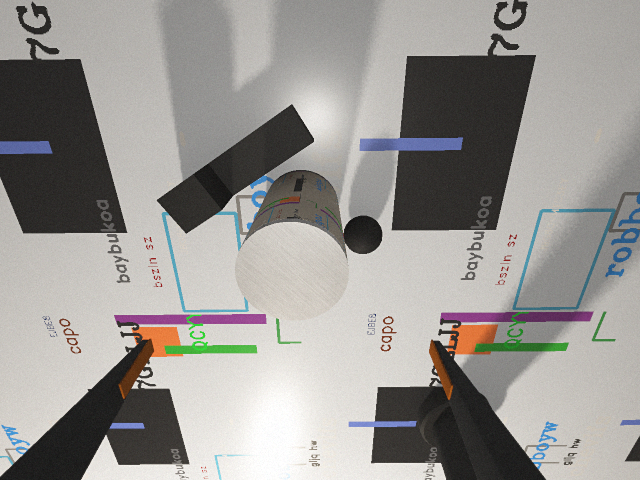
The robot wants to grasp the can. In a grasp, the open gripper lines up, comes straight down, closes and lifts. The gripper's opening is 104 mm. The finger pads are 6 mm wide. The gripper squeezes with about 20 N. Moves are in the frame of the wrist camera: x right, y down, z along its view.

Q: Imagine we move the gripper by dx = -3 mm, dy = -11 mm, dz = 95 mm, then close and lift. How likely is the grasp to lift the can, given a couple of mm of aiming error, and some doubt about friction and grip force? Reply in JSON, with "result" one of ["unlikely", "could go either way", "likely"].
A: {"result": "could go either way"}

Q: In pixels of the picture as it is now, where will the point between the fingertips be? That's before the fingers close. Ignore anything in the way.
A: (299, 282)

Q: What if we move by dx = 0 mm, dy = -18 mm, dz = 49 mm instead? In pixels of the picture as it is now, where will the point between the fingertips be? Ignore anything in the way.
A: (299, 280)

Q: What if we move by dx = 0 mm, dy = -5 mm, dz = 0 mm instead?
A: (291, 330)
